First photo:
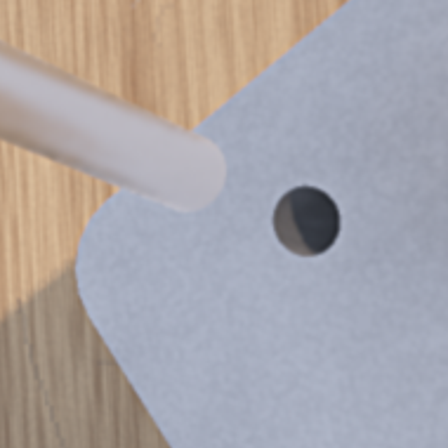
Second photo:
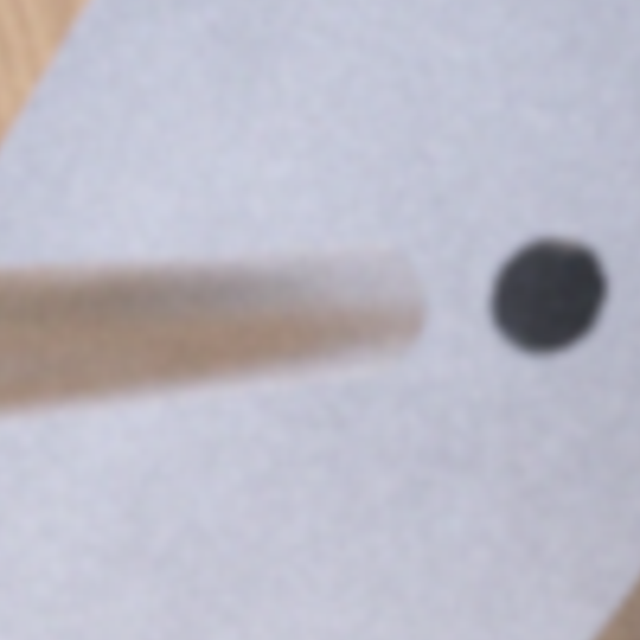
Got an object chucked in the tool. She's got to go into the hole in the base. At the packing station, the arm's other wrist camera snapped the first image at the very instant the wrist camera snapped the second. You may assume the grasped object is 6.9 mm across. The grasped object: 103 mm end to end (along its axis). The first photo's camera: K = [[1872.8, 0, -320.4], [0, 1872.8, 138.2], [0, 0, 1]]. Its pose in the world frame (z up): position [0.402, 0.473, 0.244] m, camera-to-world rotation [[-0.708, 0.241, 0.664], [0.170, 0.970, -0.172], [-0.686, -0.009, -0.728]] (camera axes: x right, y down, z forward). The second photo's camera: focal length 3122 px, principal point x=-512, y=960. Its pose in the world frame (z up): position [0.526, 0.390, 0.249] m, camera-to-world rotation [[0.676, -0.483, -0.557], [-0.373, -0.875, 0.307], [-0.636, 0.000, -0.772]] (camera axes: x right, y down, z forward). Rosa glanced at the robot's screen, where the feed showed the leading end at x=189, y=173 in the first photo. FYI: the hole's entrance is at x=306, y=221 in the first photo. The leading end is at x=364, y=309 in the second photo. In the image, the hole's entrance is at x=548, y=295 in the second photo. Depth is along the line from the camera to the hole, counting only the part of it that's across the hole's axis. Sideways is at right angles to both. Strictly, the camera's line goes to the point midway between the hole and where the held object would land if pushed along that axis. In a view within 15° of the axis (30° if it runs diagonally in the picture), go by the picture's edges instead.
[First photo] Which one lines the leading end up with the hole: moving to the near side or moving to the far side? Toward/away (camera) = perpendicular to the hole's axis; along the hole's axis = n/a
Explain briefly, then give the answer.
The first photo: leading end at x=189, y=173, hole at x=306, y=221
The second photo: leading end at x=364, y=309, hole at x=548, y=295
Let g be the gap along the axis, d the offset away from the first photo's camera, and s the offset downward in the first photo
s ≈ -4.9 mm
In the first photo it looks 9.6 mm out along the axis: 0.42 g + 0.91 d + 0.03 s = 9.6
In the second photo it looks 8.2 mm out along the axis: 0.4 g - 0.62 d + 0.68 s = 8.2
Solving: g = 26.5 mm, d = -1.5 mm
Answer: far side
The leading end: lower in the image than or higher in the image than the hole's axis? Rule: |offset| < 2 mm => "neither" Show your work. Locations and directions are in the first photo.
Leading end at x=189, y=173, hole at x=306, y=221
Gap along the axis ≈ 26.4 mm
Pushed straight in, it lands at x=318, y=172
Its miss has a component of 48.7 px toward the top of the picture
Scale that way ≈ 10.02 px/mm
Offset = 48.7 / 10.02 = 4.9 mm
Answer: higher
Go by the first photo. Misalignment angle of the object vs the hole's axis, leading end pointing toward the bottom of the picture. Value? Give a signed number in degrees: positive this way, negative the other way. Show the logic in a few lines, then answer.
Leading end at x=189, y=173
30 mm back along its center line: x=26, y=102
If it were straight, that would be at x=0, y=175
The difference has a component of 71.6 px toward the top of the picture
At about 12.88 px/mm, that's 71.6 / 12.88 = 5.6 mm
Its rear end leans asin(5.6 / 30) = 11° that way, so its leading end points toward the bottom of the picture
Answer: 11
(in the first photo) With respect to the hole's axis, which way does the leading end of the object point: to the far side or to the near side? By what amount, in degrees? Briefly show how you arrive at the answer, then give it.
Leading end at x=189, y=173
30 mm back along its center line: x=26, y=102
If it were straight, that would be at x=0, y=175
The difference has a component of 23.9 px to the near side
At about 10.96 px/mm, that's 23.9 / 10.96 = 2.2 mm
Its rear end leans asin(2.2 / 30) = 4° that way, so its leading end points to the far side
Answer: far side, 4°
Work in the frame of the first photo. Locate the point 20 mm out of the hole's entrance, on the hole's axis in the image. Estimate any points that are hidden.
x=210, y=226
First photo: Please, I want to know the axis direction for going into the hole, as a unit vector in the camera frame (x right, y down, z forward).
[0.69, 0.01, 0.73]
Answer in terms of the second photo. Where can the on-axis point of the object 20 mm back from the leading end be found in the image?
x=190, y=326
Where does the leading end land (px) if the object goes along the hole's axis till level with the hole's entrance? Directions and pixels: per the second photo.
x=549, y=380
